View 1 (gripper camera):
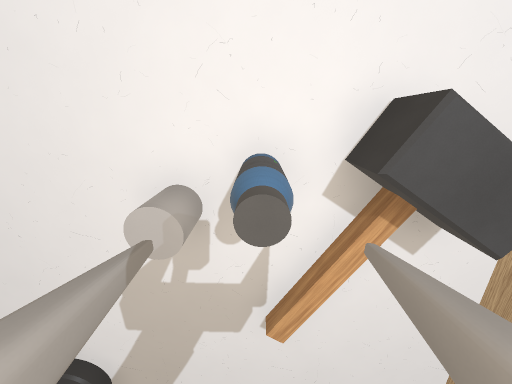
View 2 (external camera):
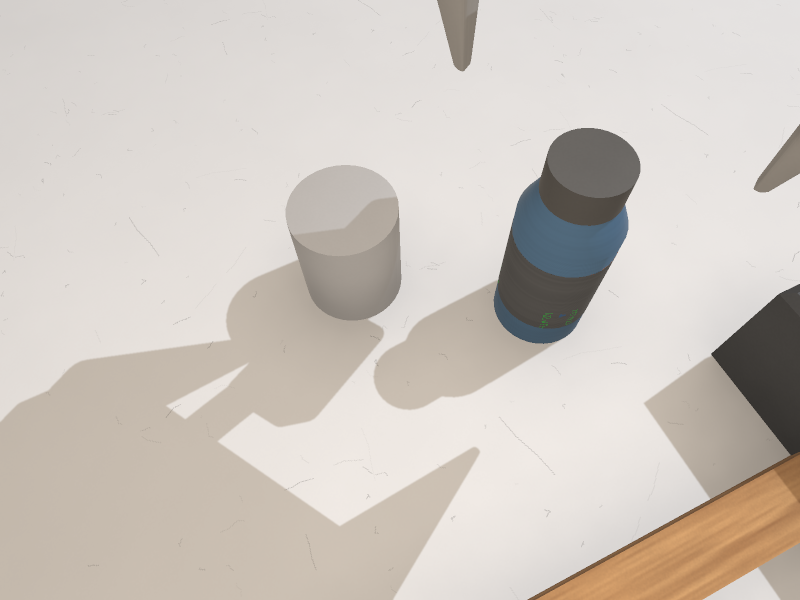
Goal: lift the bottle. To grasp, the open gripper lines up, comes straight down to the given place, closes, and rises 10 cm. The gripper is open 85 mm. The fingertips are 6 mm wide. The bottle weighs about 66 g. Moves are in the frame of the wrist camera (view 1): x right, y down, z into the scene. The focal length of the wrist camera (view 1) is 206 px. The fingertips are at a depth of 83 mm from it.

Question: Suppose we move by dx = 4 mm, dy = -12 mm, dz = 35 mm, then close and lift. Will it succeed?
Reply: Yes
